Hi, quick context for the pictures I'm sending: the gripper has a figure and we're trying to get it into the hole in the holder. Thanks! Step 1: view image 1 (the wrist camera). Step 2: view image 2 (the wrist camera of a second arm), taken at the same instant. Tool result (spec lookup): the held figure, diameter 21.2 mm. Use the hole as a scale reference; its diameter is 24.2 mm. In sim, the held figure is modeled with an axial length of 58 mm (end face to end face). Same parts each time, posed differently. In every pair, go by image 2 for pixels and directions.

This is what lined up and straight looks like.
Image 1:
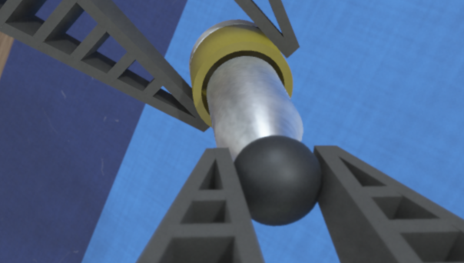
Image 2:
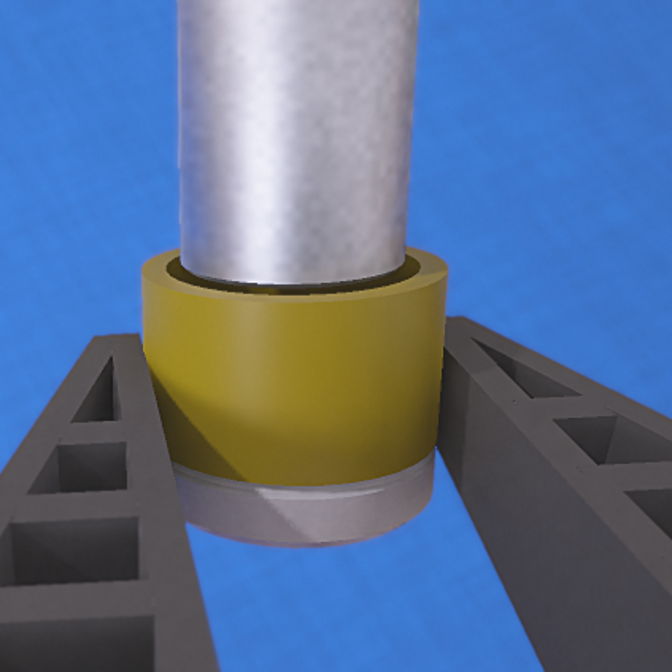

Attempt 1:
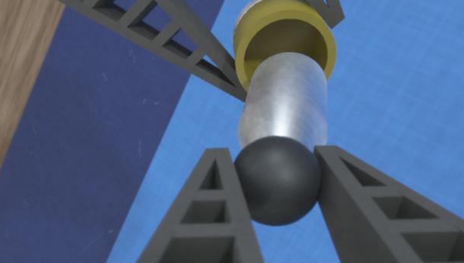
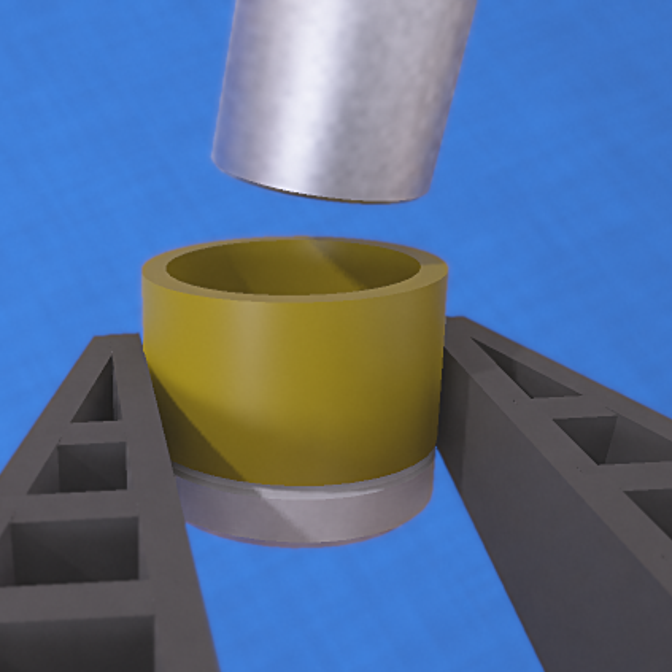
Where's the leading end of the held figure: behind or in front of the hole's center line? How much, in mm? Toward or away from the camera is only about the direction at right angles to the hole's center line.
behind, 4.6 mm

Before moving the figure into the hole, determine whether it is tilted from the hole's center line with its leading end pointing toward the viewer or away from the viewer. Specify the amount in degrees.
away, 4°

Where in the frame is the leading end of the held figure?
[317, 175]

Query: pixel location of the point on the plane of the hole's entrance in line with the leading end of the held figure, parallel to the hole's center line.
[315, 254]

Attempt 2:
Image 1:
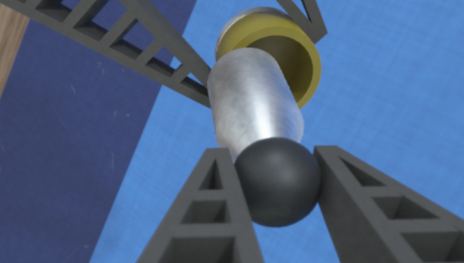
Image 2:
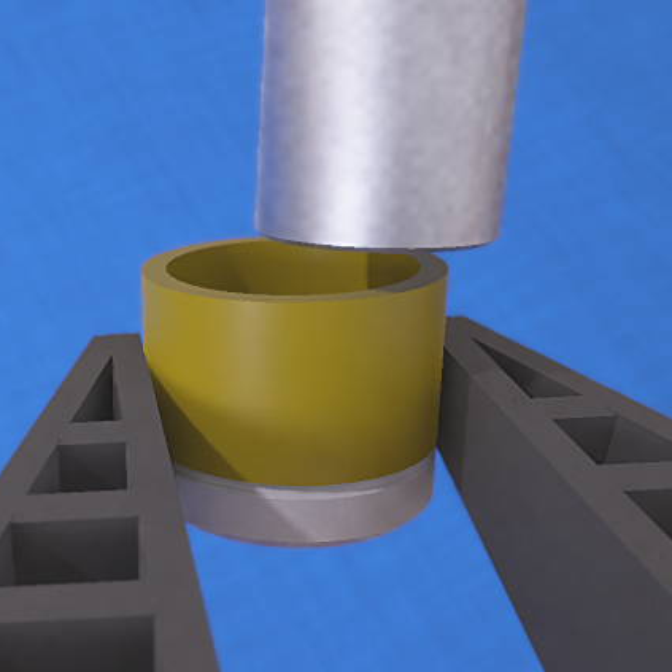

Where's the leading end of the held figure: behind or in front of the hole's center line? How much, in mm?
in front, 4.1 mm

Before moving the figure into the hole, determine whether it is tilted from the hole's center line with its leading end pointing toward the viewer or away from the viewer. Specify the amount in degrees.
toward, 3°

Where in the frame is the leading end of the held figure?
[372, 235]

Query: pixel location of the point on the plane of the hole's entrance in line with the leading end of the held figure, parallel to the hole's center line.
[371, 274]

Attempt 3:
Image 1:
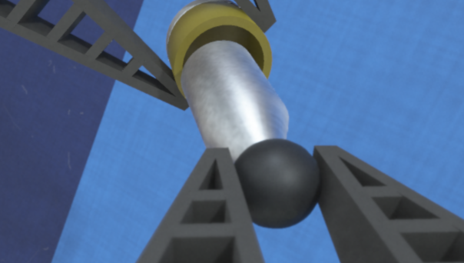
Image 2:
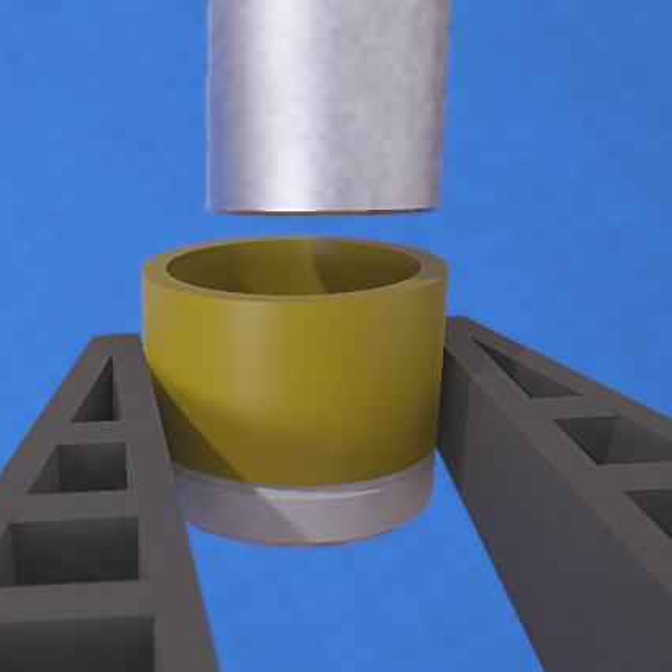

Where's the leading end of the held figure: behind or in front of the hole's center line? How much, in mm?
in front, 1.1 mm

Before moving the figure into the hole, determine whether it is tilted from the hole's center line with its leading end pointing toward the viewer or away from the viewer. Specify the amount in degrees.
toward, 8°

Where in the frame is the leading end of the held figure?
[319, 212]

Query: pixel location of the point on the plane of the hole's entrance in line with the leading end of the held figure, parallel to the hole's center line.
[318, 267]

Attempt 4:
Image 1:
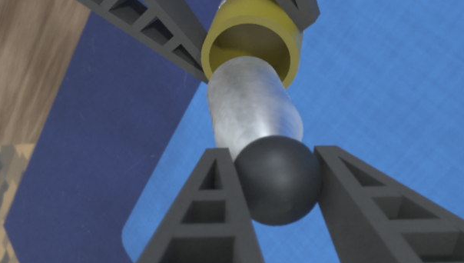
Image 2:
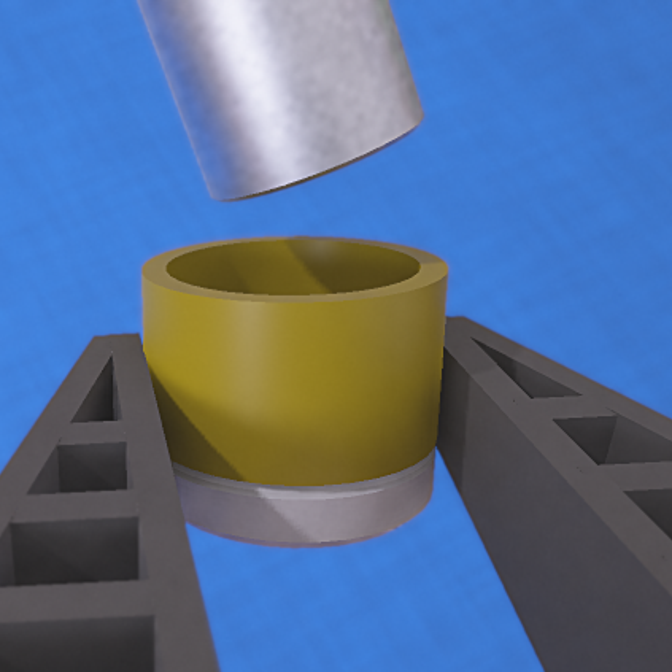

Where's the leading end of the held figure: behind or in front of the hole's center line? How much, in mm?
behind, 3.6 mm

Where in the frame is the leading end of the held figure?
[315, 160]

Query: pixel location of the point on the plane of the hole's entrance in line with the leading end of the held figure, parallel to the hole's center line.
[312, 256]

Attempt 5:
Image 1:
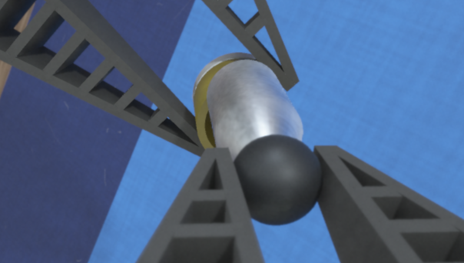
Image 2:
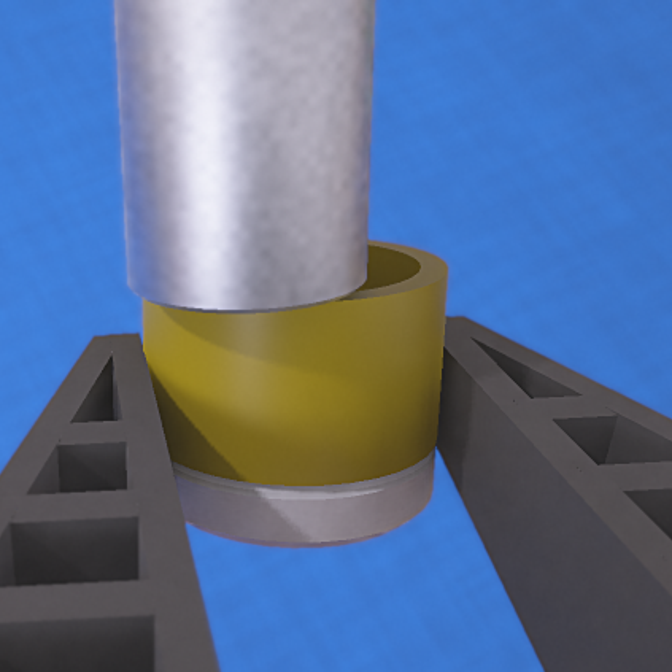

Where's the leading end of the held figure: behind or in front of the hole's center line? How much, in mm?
in front, 8.6 mm

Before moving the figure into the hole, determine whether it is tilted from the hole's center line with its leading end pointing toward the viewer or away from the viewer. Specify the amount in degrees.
away, 1°

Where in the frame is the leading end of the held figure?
[244, 281]

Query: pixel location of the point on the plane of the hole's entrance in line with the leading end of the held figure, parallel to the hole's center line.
[244, 286]
